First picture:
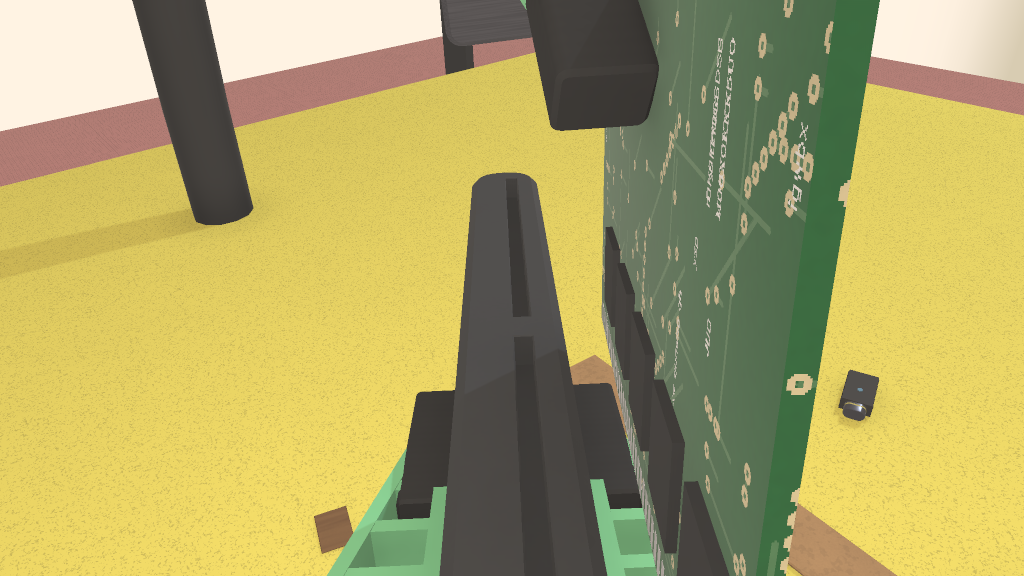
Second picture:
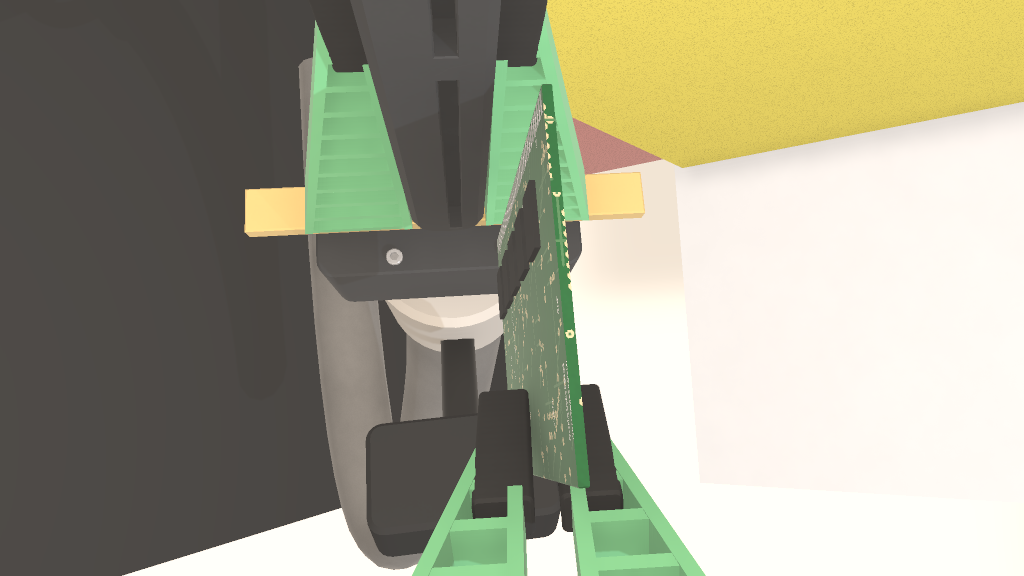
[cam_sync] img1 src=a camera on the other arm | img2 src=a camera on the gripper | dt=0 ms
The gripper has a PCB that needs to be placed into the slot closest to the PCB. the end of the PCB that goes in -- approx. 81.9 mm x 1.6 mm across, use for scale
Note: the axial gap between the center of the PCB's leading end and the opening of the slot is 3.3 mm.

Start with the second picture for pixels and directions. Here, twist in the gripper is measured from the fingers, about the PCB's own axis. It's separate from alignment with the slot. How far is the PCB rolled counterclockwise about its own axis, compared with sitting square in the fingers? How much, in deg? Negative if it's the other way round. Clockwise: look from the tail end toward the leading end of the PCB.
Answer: -8
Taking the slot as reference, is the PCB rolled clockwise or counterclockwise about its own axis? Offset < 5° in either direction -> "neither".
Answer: neither
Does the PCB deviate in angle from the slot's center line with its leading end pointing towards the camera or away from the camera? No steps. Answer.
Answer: Away
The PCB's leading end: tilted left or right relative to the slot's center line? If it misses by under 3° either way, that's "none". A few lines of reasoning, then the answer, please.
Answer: Leading end at [516, 183]
50 mm back along its center line: [536, 432]
If it were straight, that would be at [534, 432]
The difference has a component of 1.6 px right
At about 5.23 px/mm, that's 1.6 / 5.23 = 0.3 mm
Its tail end leans asin(0.3 / 50) = 0° that way
Answer: none
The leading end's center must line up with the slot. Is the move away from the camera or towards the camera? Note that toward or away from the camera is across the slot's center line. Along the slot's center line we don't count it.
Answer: Away
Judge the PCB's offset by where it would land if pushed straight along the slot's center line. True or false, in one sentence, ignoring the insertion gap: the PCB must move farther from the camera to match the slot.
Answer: True, it must move farther from the camera.
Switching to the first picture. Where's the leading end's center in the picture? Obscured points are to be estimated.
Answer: [640, 469]
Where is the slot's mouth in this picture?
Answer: [536, 509]
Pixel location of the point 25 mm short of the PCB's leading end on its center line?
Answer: [649, 280]
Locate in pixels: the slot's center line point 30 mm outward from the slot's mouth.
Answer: [528, 286]
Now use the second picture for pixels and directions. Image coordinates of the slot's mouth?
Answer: [452, 175]
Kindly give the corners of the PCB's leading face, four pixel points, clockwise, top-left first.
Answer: [539, 89], [550, 89], [503, 238], [497, 238]
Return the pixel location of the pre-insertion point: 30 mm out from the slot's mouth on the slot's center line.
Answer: [460, 318]
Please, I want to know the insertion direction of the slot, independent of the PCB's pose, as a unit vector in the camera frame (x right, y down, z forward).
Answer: [-0.07, -0.98, 0.18]
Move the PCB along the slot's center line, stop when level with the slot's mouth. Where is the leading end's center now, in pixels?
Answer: [515, 168]
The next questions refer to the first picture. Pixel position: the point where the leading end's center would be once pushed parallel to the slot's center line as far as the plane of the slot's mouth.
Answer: [639, 489]
